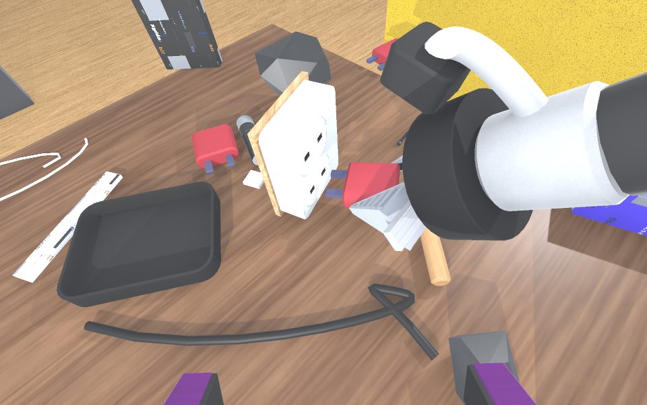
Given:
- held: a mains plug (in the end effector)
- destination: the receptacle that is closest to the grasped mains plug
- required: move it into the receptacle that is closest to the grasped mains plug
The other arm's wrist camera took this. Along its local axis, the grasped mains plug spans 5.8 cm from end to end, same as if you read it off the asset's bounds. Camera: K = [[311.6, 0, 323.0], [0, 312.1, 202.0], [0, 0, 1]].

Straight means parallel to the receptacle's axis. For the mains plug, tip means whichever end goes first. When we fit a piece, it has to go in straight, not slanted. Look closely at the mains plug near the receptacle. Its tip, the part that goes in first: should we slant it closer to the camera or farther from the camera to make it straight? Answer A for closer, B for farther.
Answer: B

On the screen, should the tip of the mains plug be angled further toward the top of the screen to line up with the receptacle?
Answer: Yes

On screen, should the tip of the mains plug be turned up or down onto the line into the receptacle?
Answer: up
